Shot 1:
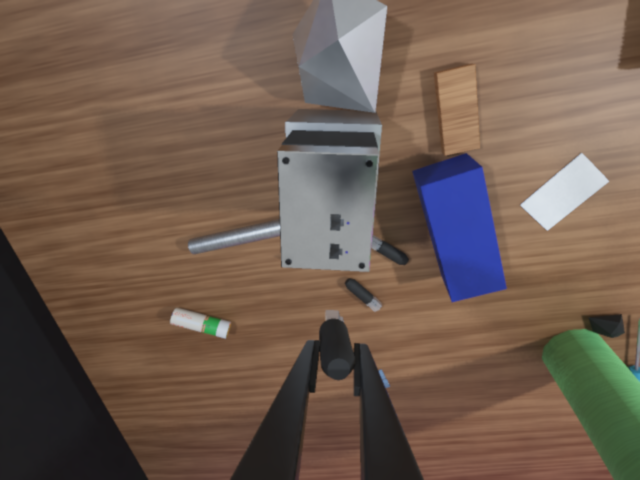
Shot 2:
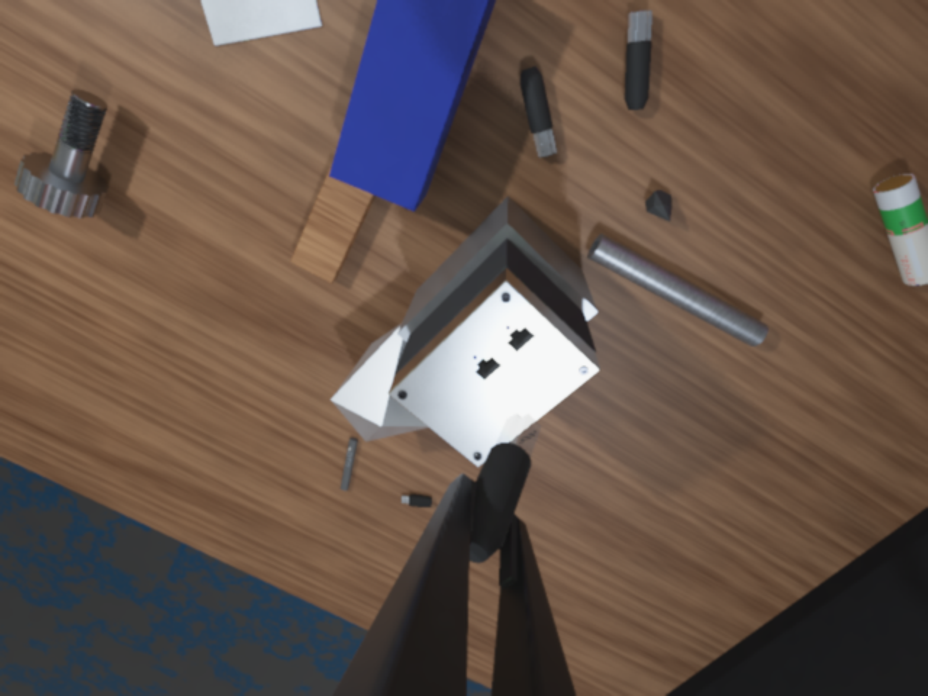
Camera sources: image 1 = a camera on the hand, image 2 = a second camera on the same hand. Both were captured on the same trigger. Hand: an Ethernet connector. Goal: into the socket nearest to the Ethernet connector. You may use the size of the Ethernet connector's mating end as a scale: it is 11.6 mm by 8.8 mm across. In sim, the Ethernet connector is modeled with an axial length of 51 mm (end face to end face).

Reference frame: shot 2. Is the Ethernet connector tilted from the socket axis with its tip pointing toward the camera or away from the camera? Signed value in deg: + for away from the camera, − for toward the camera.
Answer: -8
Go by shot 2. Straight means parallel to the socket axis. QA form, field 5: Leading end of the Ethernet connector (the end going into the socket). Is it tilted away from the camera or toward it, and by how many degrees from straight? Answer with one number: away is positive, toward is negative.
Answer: -8°
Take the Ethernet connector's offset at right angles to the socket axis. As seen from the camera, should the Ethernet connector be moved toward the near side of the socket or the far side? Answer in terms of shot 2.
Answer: far
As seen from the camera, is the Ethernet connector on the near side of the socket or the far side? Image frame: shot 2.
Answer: near
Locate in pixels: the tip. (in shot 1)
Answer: (331, 320)
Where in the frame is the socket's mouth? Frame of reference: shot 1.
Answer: (334, 251)
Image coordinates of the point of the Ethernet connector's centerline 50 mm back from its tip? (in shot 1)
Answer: (338, 367)
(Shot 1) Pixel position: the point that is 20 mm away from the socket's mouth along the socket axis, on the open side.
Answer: (332, 266)
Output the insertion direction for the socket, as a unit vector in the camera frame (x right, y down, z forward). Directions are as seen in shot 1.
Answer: [0.08, -0.44, 0.90]
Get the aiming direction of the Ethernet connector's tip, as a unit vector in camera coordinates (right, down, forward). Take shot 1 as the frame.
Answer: [-0.02, -0.15, 0.99]
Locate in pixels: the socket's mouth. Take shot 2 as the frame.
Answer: (521, 339)
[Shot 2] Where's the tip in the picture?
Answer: (522, 426)
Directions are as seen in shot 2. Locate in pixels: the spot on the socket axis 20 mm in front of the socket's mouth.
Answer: (521, 359)
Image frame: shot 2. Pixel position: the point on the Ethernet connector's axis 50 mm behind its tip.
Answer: (473, 548)
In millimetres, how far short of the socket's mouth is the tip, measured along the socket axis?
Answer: 73.8 mm
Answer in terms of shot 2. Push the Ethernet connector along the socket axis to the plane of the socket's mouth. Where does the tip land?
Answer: (520, 335)
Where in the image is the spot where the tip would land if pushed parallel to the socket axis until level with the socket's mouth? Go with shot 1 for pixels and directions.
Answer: (337, 253)
